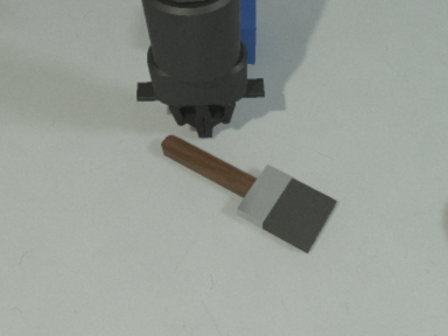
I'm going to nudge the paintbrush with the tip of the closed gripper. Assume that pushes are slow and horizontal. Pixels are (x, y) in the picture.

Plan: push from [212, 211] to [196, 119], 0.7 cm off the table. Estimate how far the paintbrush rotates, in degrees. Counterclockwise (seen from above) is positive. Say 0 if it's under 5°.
-26
